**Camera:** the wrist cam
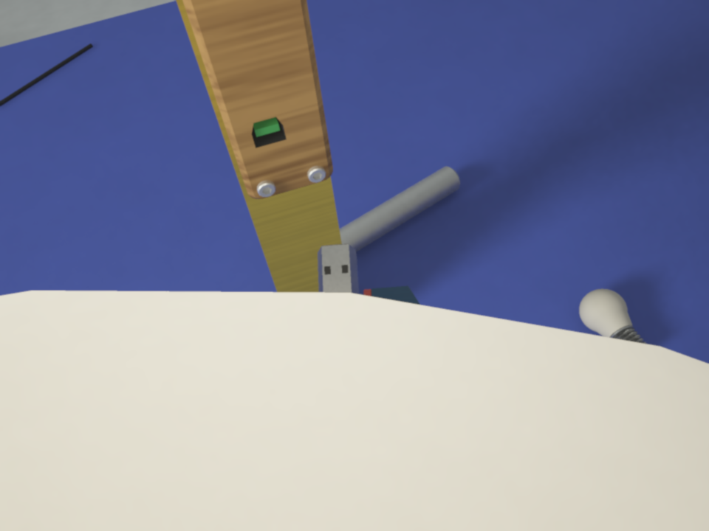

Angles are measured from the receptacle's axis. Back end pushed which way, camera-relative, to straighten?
Toward the camera.
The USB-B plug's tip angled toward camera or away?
toward
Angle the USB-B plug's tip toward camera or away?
away
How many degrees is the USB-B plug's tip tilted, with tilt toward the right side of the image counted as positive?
17°
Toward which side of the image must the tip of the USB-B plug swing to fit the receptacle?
Left
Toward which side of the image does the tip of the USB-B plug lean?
Right
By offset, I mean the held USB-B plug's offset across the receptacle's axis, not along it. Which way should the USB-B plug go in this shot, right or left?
It should go left.
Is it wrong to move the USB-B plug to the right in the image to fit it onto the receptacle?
Yes
